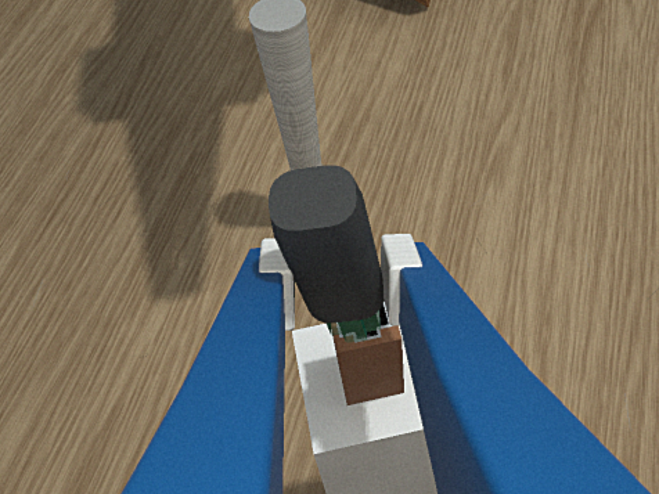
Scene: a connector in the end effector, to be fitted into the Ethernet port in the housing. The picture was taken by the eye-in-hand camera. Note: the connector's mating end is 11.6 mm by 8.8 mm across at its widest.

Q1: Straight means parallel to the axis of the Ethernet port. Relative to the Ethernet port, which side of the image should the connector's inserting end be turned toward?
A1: Left
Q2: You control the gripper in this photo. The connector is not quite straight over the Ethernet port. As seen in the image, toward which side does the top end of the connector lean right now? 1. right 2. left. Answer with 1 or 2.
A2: 2
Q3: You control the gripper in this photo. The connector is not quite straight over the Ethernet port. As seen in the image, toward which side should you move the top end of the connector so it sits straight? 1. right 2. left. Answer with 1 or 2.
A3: 1
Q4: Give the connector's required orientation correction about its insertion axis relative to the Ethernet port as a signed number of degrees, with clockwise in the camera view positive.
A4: -9°
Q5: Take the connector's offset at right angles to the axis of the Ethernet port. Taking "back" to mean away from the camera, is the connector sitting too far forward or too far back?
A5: too far forward
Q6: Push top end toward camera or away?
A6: away
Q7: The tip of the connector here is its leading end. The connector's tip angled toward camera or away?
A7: away
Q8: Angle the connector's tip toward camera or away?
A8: toward
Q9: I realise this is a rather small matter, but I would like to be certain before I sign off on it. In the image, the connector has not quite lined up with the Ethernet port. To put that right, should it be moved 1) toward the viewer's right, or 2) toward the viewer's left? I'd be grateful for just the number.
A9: 1
